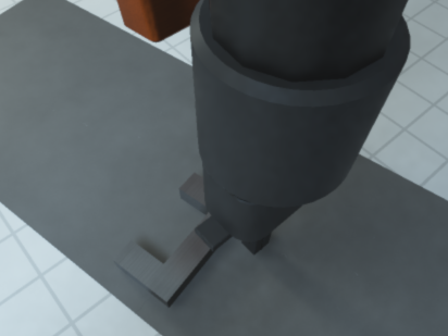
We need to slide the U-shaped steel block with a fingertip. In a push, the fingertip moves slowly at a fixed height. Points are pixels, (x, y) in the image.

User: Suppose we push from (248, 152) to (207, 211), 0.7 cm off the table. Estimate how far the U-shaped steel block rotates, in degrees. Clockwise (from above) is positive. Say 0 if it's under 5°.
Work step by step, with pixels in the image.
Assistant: In the image, it goes mostly down.
The center of mass is at (188, 239).
The push's line passes through the center of mass.
Pushing down, through the center of mass, slides it with almost no turn.
Answer: 0
